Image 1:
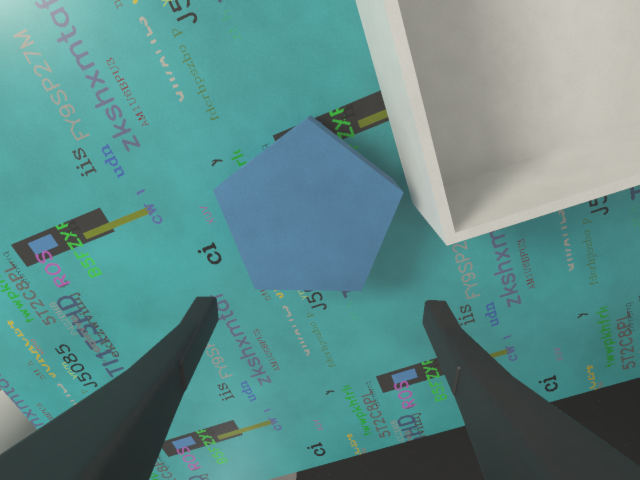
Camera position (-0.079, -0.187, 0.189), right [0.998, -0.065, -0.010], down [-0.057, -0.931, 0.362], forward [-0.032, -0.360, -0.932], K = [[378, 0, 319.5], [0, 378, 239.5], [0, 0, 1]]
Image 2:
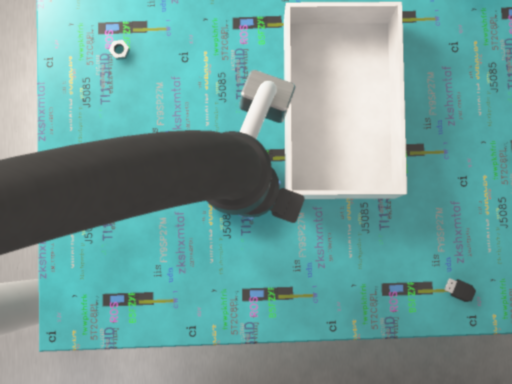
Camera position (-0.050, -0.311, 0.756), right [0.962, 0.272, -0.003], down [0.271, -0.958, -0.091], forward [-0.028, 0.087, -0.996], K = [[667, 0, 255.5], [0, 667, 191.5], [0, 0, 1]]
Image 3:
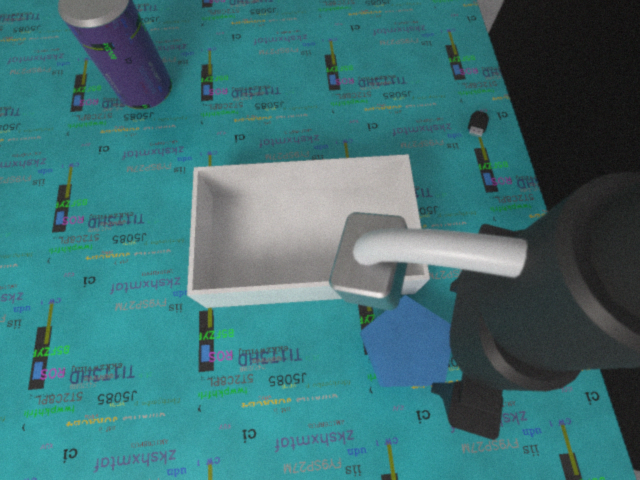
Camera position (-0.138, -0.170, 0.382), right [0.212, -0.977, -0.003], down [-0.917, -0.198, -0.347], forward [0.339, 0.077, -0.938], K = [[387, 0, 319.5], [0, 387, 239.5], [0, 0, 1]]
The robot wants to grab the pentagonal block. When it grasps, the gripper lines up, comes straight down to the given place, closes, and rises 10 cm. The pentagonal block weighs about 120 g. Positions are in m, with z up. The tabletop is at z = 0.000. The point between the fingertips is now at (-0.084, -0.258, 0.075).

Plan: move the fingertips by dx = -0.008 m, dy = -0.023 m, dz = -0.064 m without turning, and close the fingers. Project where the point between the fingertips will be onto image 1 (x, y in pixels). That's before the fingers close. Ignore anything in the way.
(309, 283)

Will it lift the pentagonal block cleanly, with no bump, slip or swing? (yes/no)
no

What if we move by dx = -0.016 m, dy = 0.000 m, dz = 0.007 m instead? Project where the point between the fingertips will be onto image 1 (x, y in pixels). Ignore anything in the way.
(273, 324)

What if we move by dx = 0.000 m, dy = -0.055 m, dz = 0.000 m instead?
(329, 428)
